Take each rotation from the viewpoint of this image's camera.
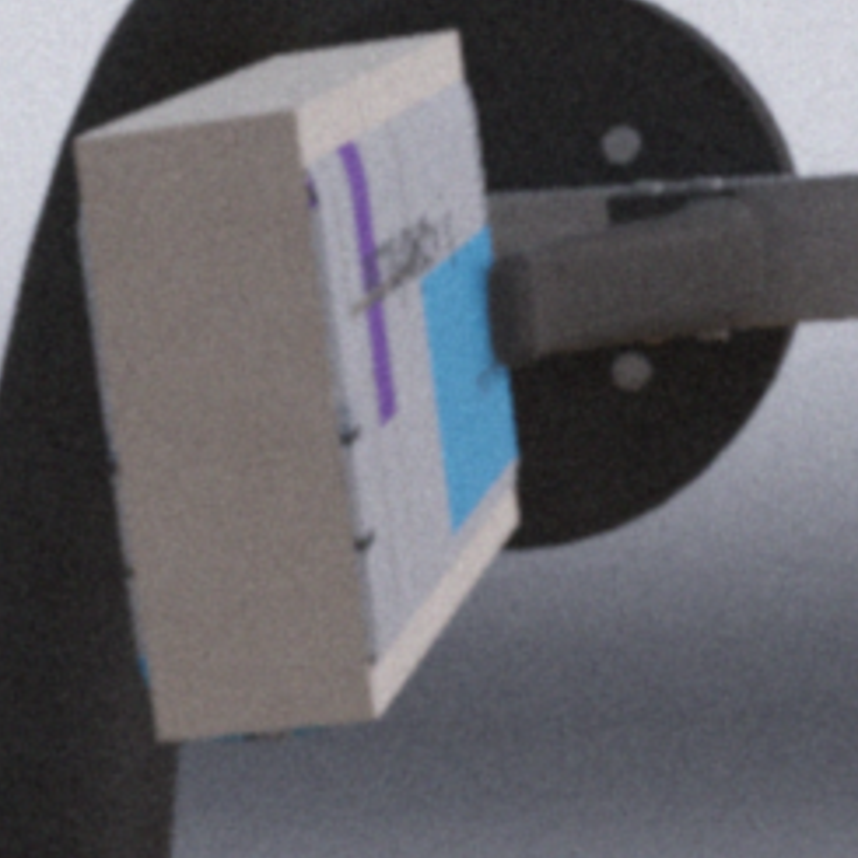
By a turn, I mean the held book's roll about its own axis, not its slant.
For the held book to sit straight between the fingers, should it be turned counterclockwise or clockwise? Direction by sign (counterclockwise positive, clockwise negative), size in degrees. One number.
-4

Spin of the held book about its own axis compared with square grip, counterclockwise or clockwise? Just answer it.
Counterclockwise
